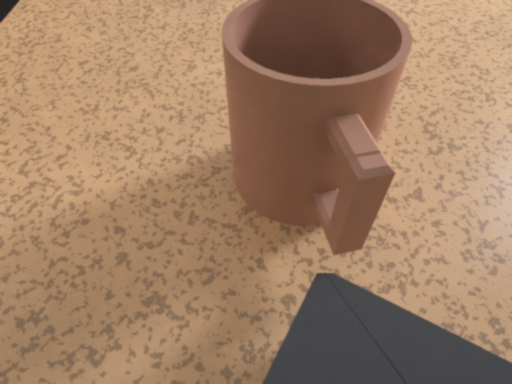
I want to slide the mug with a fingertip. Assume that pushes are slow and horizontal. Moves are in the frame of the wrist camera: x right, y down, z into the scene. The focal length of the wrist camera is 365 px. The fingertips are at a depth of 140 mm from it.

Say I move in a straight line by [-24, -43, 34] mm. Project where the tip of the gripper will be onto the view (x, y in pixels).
[259, 183]

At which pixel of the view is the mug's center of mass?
[307, 131]

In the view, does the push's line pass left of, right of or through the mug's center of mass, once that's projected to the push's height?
Left of it

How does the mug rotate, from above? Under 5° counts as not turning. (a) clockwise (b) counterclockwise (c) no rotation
a

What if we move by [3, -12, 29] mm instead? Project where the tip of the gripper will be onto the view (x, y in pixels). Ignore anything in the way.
[318, 250]

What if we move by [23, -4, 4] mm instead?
[379, 281]

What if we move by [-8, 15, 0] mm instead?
[303, 333]
